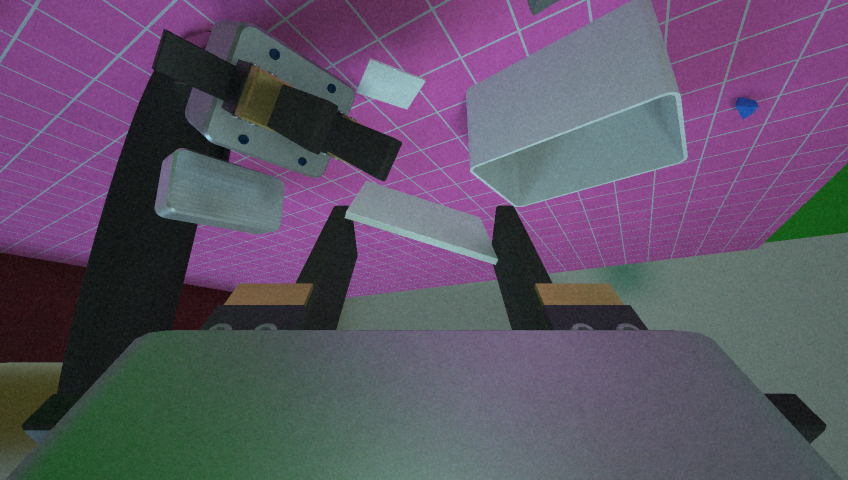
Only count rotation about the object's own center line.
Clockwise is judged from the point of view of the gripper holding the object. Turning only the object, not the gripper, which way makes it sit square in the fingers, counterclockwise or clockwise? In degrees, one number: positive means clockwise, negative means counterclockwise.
-19
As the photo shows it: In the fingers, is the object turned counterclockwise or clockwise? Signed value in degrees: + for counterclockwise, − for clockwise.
-19
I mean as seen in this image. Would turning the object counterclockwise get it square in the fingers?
yes
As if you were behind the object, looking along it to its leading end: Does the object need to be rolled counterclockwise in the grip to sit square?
yes
